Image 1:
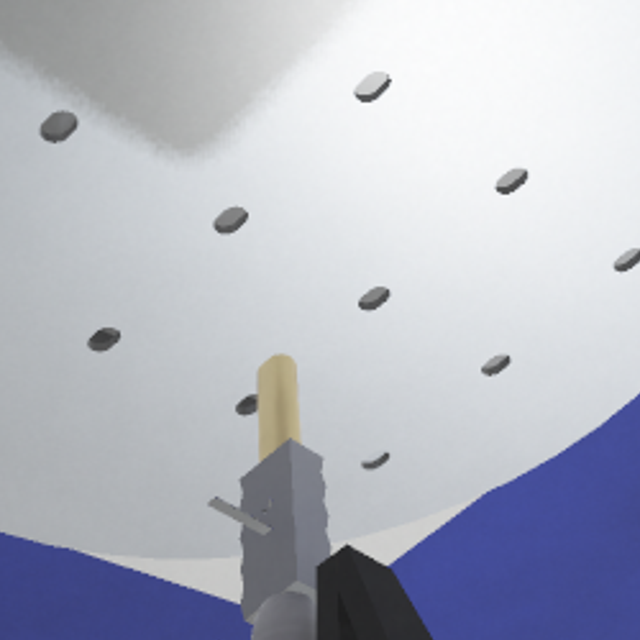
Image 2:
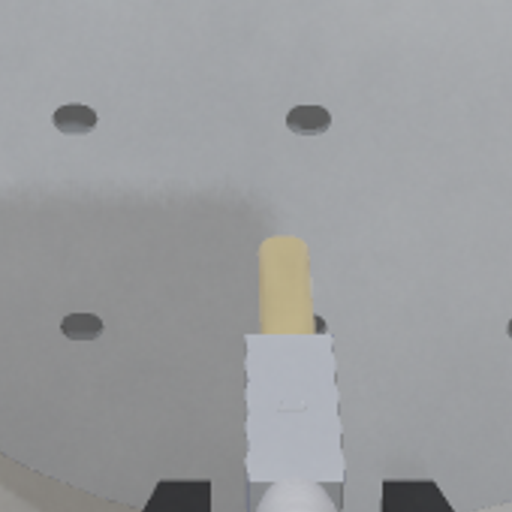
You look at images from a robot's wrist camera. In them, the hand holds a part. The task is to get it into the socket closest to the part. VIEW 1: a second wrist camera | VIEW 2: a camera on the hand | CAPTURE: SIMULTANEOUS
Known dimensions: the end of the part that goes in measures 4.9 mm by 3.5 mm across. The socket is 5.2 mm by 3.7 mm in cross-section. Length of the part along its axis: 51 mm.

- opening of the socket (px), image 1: (230, 220)
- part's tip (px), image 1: (276, 368)
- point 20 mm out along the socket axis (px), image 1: (251, 335)
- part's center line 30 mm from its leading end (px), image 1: (287, 604)
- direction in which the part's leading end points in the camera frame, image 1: [-0.07, -0.52, 0.85]
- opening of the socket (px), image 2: (308, 120)
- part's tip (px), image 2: (283, 250)
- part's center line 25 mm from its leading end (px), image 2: (292, 447)
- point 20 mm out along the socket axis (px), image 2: (317, 202)
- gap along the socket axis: 28.1 mm
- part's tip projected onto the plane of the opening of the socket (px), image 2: (276, 126)
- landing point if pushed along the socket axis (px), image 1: (243, 200)
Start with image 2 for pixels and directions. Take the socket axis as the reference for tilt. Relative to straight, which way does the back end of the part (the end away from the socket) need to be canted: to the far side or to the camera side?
Camera side
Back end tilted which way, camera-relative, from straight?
Away from the camera.
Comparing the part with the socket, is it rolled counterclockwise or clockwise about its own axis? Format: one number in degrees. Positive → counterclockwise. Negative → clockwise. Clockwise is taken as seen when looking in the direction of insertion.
0
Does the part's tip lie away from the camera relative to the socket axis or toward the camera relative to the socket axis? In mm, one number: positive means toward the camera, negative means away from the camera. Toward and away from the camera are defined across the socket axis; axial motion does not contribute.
-0.6
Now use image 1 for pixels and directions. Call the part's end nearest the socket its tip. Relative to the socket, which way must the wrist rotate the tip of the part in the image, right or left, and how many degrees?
Left, 6 degrees
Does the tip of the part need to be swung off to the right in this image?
No.
